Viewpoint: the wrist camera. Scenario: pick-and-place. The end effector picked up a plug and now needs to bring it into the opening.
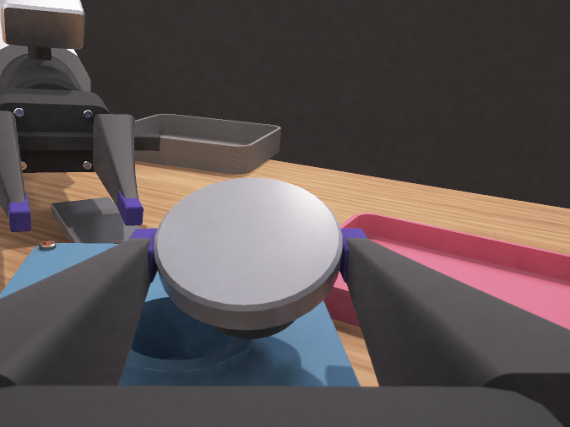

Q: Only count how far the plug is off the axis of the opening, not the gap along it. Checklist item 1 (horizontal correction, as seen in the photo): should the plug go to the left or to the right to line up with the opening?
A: Left
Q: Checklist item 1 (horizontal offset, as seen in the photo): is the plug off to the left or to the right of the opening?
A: Right
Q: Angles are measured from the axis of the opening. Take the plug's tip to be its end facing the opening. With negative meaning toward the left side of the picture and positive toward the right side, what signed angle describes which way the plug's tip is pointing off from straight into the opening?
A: +6.1°
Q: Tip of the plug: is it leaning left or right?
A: Right.
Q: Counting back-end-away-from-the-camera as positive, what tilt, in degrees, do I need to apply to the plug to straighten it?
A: 22.4 degrees
